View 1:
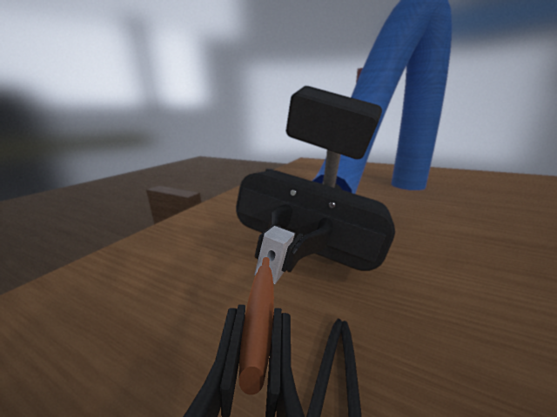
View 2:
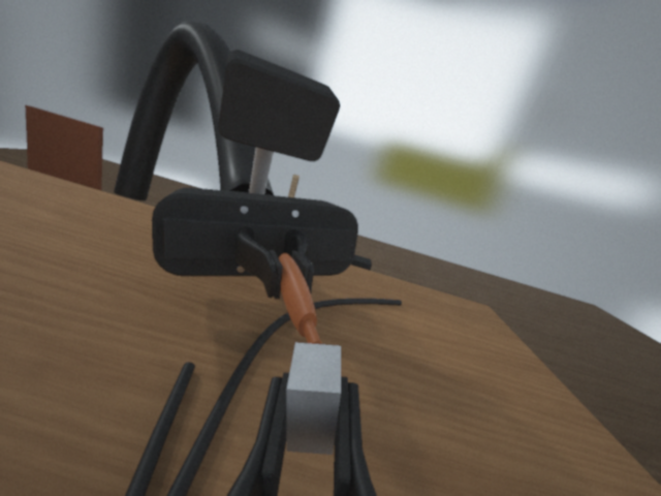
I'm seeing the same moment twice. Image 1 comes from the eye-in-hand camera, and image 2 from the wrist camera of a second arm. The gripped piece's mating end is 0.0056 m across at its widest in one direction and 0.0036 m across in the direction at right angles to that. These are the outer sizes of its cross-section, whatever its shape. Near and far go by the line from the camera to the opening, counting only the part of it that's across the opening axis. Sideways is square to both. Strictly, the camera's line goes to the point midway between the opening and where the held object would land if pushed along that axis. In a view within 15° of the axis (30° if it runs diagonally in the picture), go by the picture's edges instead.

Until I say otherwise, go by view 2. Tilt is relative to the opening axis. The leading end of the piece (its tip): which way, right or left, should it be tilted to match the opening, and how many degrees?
Left, 20.4°

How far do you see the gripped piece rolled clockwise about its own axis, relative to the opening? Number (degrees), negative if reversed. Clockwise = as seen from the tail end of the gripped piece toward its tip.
-7.1

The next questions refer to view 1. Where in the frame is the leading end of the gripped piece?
[265, 261]

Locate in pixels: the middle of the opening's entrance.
[271, 255]

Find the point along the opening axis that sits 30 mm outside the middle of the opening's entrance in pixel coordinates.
[244, 283]

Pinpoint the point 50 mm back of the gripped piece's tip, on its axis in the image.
[255, 349]

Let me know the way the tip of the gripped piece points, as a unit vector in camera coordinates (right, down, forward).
[0.02, -0.33, 0.94]

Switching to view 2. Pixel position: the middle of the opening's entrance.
[314, 366]

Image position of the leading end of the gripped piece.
[316, 347]

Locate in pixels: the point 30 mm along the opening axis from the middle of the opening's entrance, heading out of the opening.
[320, 305]

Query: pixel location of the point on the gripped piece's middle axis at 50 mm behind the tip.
[287, 272]

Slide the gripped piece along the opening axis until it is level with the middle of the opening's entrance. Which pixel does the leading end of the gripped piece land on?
[314, 366]

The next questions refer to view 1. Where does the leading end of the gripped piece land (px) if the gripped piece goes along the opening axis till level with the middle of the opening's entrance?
[271, 255]
